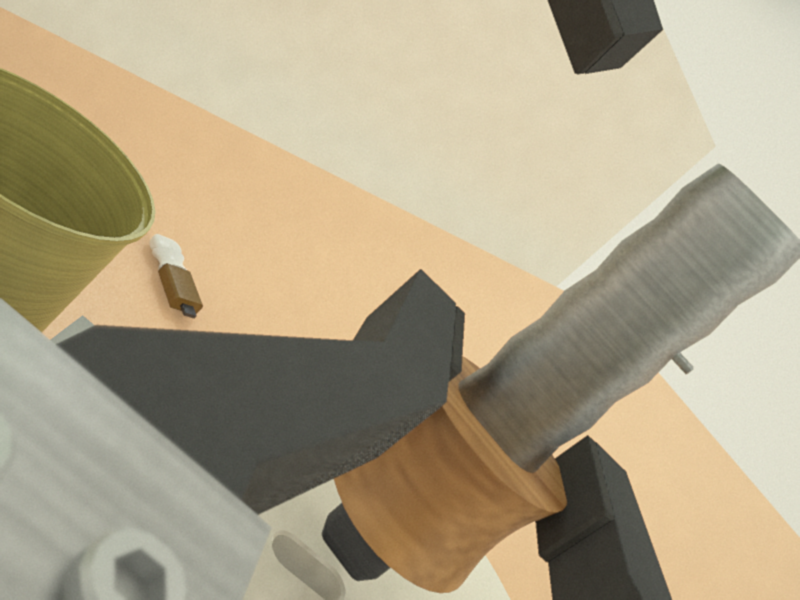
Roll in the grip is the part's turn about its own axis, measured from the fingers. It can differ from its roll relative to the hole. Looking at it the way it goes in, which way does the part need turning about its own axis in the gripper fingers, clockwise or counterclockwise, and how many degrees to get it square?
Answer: 23° counterclockwise
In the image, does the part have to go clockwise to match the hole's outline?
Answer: No.
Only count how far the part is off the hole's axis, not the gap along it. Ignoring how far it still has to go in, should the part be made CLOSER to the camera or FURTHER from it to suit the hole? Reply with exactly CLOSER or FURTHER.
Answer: CLOSER
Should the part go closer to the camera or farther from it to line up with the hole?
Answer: Closer
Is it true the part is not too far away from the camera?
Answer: No
